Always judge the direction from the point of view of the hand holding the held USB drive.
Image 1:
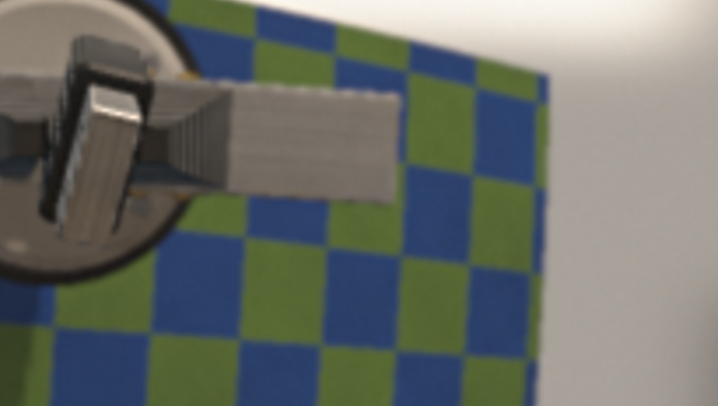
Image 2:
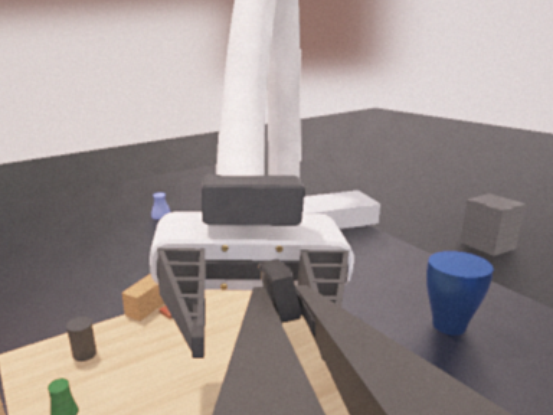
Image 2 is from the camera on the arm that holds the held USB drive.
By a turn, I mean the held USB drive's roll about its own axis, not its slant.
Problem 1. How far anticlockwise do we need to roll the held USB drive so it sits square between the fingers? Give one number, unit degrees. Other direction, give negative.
-11
